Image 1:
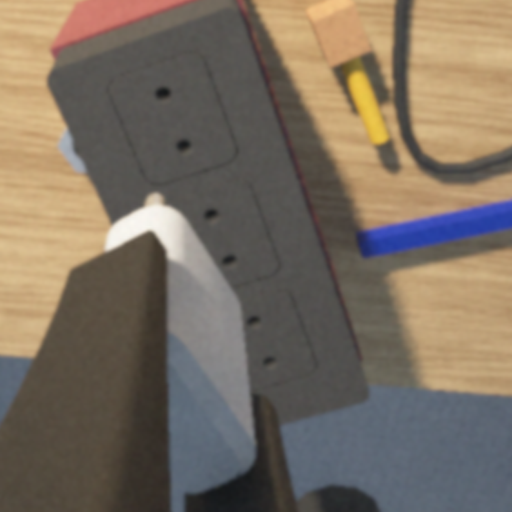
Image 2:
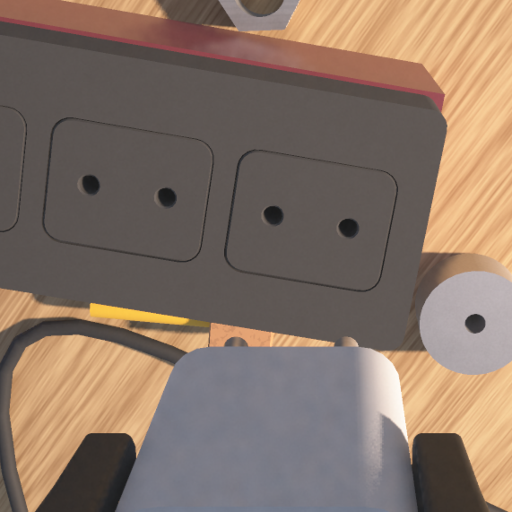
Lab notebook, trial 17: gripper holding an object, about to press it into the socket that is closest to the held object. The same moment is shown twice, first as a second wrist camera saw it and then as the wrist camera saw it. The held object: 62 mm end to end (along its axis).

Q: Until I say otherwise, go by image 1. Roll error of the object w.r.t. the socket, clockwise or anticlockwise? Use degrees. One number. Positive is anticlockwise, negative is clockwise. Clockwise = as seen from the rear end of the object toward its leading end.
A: 10
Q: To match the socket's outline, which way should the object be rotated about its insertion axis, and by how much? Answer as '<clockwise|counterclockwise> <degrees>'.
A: clockwise 10
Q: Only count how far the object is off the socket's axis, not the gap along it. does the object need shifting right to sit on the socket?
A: no
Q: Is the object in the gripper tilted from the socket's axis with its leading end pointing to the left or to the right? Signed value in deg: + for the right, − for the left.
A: 0
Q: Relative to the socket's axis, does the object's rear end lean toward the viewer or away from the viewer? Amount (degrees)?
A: 0°
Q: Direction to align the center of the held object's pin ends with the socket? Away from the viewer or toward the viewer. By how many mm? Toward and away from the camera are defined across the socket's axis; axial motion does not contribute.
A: 0.2 mm toward
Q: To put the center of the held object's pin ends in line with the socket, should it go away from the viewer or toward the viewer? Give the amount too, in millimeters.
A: 0.2 mm toward
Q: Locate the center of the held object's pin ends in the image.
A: (176, 232)
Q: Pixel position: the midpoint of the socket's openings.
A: (174, 121)
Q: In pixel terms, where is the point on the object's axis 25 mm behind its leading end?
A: (174, 294)
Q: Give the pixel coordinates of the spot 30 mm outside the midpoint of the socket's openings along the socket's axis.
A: (172, 161)
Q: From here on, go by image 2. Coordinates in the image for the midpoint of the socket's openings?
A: (310, 222)
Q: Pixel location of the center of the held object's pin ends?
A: (291, 347)
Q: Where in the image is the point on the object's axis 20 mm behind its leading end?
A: (284, 403)
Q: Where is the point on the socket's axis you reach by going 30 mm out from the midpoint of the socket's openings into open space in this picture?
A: (305, 262)
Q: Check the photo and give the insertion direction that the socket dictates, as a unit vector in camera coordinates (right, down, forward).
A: [0.00, -0.23, 0.97]
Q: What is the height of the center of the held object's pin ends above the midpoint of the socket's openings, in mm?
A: 69.4
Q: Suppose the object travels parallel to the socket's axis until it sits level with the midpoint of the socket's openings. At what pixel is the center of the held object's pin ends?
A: (305, 227)
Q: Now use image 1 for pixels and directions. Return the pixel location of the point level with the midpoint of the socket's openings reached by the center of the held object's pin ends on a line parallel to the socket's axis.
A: (179, 122)
